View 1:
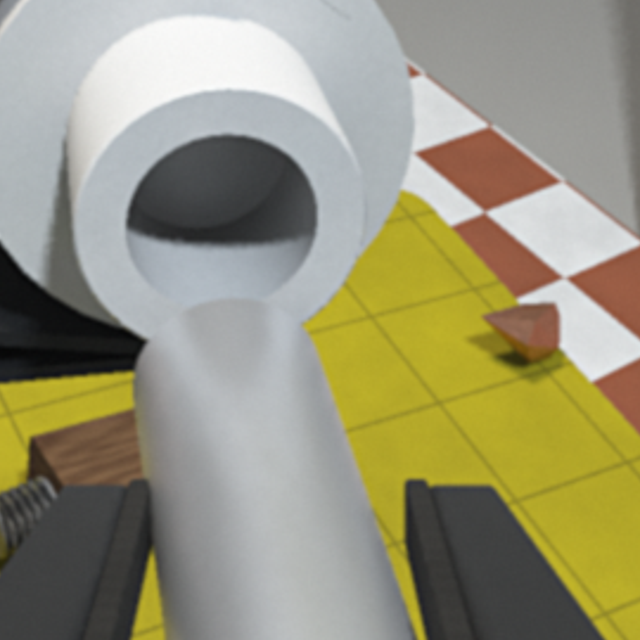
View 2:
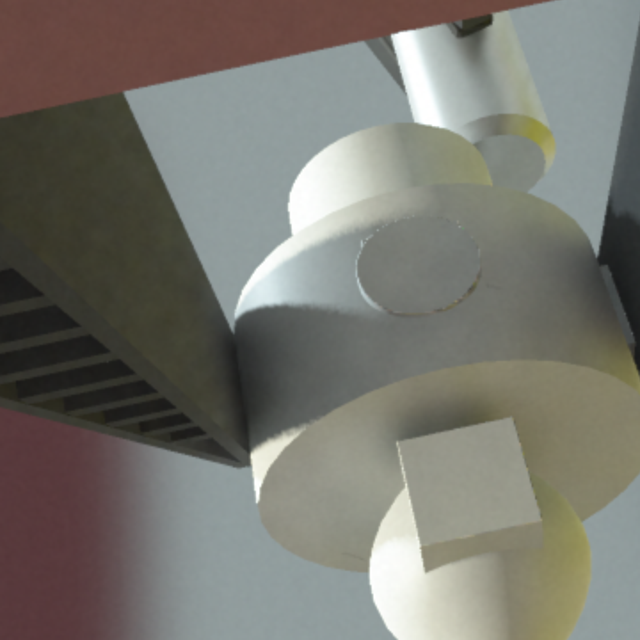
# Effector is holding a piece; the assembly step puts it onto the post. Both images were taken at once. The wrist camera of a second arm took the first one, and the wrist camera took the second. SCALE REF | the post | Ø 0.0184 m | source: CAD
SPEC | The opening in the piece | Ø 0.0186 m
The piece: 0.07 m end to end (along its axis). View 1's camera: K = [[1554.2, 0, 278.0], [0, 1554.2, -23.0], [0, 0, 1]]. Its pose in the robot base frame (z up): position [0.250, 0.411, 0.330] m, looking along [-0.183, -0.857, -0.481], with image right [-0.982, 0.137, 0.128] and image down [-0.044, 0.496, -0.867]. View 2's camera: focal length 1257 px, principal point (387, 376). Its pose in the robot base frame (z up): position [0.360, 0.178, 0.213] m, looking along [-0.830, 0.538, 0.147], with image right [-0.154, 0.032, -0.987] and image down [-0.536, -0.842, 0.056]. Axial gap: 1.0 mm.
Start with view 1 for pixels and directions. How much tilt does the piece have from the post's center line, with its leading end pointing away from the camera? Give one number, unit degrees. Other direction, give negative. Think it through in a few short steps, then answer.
Leading end at (222, 223)
50 mm back along its center line: (172, 45)
If it were straight, that would be at (172, 45)
The difference has a component of 0.0 px further from the camera
At about 7.42 px/mm, that's 0.0 / 7.42 = 0.0 mm
Its back end leans asin(0.0 / 50) = 0° that way
Answer: 0
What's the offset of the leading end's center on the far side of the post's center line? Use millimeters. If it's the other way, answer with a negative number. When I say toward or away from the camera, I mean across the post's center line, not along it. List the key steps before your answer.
View 1: leading end at (222, 223), post at (224, 371)
View 2: leading end at (389, 196), post at (495, 171)
Let g be the gap along the axis, d the offset away from view 1's camera, and s the offset to the right in view 1
s ≈ 3.4 mm
In view 1 it looks 13.3 mm out along the axis: 0.54 g - 0.84 d + 0.02 s = 13.3
In view 2 it looks -1.5 mm out along the axis: 0.75 g + 0.28 d + 0.6 s = -1.5
Solving: g = 0.9 mm, d = -15.2 mm
Answer: -15.2
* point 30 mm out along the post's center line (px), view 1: (191, 232)
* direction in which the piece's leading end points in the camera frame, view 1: [0.16, 0.30, -0.94]
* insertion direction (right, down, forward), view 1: [0.16, 0.30, -0.94]
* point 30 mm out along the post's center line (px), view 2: (548, 340)
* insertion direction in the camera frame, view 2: [-0.18, -0.81, 0.56]
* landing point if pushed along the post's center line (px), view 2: (388, 191)
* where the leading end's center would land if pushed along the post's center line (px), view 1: (223, 228)
